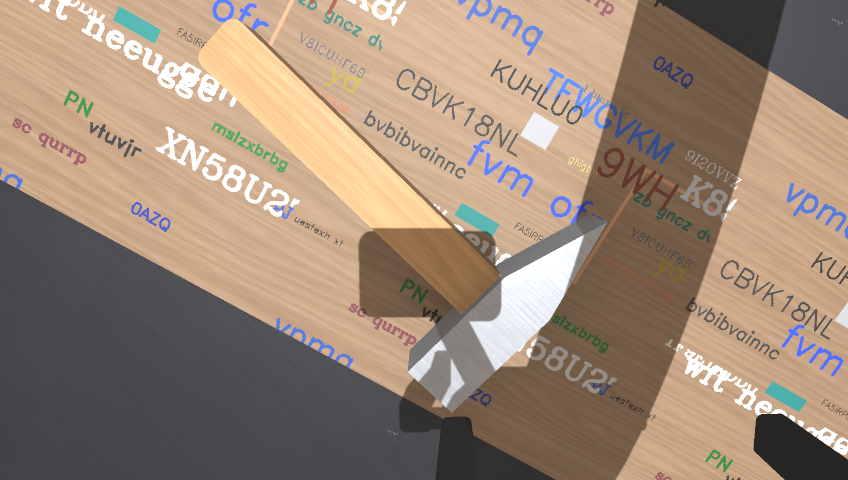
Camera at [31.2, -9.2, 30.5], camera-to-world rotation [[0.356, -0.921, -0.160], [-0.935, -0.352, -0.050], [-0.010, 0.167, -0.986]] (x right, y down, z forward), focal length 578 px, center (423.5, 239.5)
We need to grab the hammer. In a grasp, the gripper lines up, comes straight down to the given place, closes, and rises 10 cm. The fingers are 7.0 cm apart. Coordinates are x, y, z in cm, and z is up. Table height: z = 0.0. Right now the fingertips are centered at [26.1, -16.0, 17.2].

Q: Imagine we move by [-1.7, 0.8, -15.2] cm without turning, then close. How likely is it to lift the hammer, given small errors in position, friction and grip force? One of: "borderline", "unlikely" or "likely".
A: borderline
